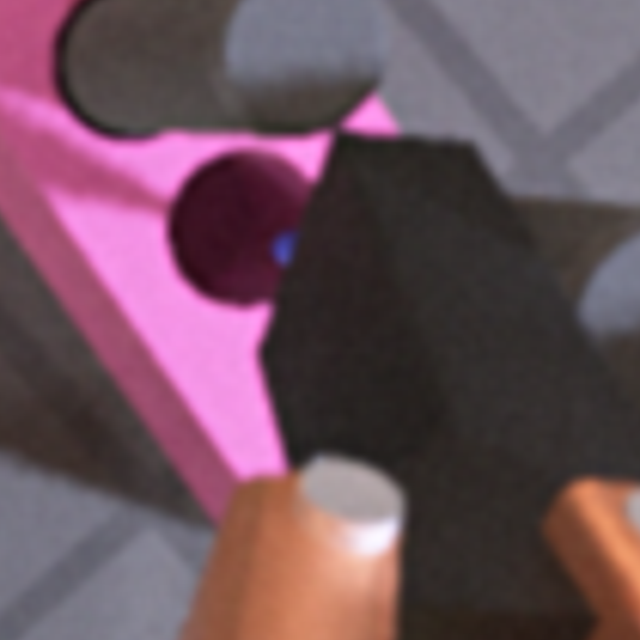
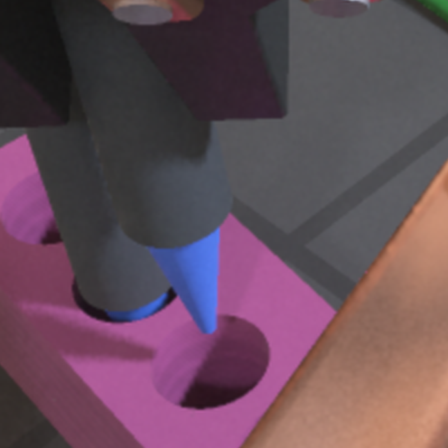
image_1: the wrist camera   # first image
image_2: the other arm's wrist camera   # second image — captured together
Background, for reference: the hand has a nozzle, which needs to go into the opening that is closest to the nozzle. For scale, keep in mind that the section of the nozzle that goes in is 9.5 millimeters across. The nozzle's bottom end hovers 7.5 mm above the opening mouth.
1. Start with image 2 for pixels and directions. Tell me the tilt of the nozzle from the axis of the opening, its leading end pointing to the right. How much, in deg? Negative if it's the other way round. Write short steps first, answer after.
Leading end at (207, 327)
30 mm back along its center line: (159, 147)
If it were straight, that would be at (159, 147)
The difference has a component of 0.0 px to the right
At about 9.69 px/mm, that's 0.0 / 9.69 = 0.0 mm
Its tail end leans asin(0.0 / 30) = 0° that way
=> 0
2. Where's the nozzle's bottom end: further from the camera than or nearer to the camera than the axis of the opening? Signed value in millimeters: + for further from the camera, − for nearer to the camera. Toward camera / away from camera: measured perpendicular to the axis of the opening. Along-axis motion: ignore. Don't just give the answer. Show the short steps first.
Image 2: leading end at (207, 327), opening at (210, 360)
Image 1: leading end at (285, 247), opening at (245, 228)
Let g be the gap along the axis, d the offset away from image 2's camera, and s the offset to the right in image 2
s ≈ 0.7 mm
In image 2 it looks 3.8 mm out along the axis: 0.64 g + 0.76 d = 3.8
In image 1 it looks 0.9 mm across the axis (down is positive): -0.92 d - 0.39 s = 0.9
Solving: g = 7.5 mm, d = -1.3 mm
=> -1.3
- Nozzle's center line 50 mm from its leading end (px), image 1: (568, 301)
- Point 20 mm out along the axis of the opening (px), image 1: (328, 243)
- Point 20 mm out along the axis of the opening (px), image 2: (180, 250)
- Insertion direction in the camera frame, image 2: [0.03, 0.72, 0.69]
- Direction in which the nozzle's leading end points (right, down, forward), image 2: [0.03, 0.72, 0.69]
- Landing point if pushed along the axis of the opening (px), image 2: (218, 367)
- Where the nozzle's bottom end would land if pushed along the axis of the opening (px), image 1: (256, 241)
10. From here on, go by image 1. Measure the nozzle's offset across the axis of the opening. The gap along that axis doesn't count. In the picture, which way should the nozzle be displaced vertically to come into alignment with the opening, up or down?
Up
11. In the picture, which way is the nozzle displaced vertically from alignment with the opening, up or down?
Down
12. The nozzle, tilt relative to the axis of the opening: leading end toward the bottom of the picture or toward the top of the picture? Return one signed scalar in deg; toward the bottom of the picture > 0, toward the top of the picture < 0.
0
